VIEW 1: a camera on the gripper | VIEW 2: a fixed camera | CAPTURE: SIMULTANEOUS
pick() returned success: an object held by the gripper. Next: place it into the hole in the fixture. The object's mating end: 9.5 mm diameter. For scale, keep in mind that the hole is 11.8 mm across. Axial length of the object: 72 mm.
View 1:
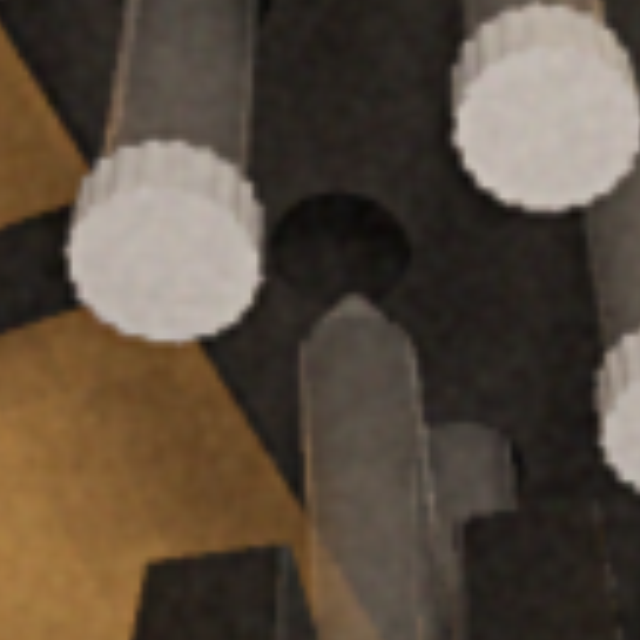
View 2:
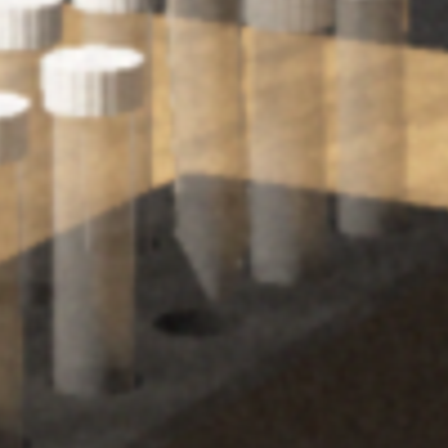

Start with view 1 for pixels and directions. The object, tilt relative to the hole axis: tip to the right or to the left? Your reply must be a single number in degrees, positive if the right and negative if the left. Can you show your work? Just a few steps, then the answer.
Tip at [352, 306]
30 mm back along its center line: [372, 517]
If it were straight, that would be at [354, 526]
The difference has a component of 17.7 px to the right
At about 13.46 px/mm, that's 17.7 / 13.46 = 1.3 mm
Its tail end leans asin(1.3 / 30) = 2° that way, so its tip points to the left
=> -2
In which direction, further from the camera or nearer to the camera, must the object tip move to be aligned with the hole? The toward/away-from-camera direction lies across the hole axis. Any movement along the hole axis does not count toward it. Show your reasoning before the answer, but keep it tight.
View 1: tip at [352, 306], hole at [340, 251]
View 2: tip at [218, 298], hole at [197, 323]
Let g be the gap along the axis, d the offset away from view 1's camera, and s the offset to the right in view 1
s ≈ 1.0 mm
In view 1 it looks 4.7 mm out along the axis: 0.54 g + 0.84 d = 4.7
In view 2 it looks 3.1 mm out along the axis: 0.95 g + 0.19 d + 0.24 s = 3.1
Solving: g = 2.2 mm, d = 4.2 mm
=> Nearer
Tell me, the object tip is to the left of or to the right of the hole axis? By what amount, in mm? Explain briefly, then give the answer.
Tip at [352, 306], hole at [340, 251]
Gap along the axis ≈ 2.3 mm
Pushed straight in, it lands at [352, 291]
Its miss has a component of 11.5 px to the right
Scale that way ≈ 11.88 px/mm
Offset = 11.5 / 11.88 = 1.0 mm
=> 1.0 mm right
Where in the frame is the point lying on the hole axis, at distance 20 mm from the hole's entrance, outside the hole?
[340, 387]
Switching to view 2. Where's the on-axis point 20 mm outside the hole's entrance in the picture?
[197, 172]
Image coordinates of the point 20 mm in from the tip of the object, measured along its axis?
[210, 148]
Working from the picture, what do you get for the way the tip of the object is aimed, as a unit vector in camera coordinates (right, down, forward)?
[0.06, 0.99, 0.16]
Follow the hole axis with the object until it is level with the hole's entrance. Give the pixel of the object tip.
[218, 315]
